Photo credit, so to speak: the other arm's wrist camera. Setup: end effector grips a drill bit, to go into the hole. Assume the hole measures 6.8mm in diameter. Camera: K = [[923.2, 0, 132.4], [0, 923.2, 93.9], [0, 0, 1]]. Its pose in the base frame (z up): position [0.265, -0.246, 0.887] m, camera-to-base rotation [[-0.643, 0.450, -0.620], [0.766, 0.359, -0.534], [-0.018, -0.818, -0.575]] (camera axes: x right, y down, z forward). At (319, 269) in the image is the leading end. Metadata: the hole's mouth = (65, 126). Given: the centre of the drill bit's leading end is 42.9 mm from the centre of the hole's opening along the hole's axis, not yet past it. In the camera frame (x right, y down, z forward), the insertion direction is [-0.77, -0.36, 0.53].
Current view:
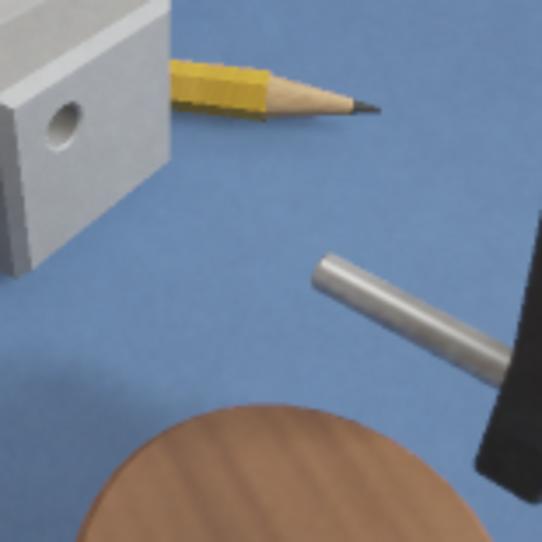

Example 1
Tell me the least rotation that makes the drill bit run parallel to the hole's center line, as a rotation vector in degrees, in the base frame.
[1, 0, 0]
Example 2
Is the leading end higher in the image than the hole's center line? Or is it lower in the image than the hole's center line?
lower
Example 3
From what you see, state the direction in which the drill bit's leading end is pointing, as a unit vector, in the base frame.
[0.01, -1.00, 0.02]
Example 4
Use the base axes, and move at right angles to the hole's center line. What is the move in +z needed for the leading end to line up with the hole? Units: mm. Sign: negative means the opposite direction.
2
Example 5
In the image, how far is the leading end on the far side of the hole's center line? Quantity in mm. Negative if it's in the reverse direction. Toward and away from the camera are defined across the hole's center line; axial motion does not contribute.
1
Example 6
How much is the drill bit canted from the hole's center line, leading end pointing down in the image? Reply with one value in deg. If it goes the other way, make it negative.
0
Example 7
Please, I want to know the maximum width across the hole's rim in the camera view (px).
46
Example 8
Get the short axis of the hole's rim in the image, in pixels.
27
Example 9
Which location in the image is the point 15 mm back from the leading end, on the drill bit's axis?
(433, 330)
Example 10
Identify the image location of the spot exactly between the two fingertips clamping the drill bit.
(539, 423)
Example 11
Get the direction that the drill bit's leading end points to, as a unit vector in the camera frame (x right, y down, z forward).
[-0.77, -0.37, 0.52]
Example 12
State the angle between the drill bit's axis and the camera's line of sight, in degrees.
74
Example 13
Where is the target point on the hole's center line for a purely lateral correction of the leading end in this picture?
(320, 259)
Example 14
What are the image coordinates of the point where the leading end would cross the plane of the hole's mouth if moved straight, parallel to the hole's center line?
(65, 135)
